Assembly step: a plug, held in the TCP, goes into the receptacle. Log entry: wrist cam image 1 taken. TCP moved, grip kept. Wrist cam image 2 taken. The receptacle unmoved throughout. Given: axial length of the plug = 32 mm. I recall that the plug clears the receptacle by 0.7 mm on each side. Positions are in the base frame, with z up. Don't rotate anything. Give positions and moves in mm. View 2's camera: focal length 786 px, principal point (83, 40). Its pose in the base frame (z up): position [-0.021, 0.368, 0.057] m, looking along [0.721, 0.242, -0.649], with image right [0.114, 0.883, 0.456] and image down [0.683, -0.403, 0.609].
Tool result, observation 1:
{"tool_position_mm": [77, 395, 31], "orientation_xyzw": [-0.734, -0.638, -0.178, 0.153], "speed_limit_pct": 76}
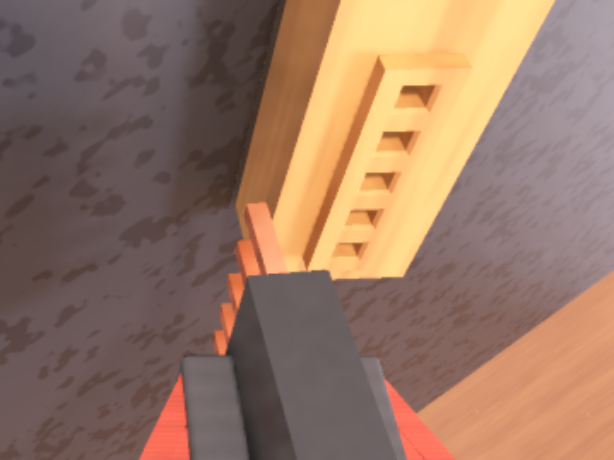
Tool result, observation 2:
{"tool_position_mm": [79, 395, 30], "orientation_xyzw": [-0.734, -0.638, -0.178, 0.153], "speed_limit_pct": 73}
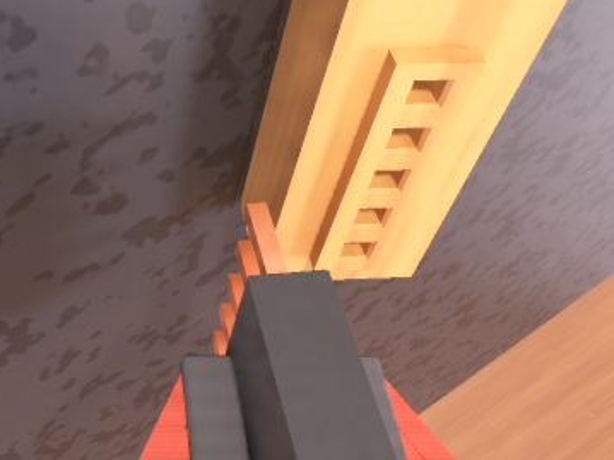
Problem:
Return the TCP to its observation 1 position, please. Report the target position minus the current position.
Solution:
[-2, 0, 1]
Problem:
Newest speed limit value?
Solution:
73%
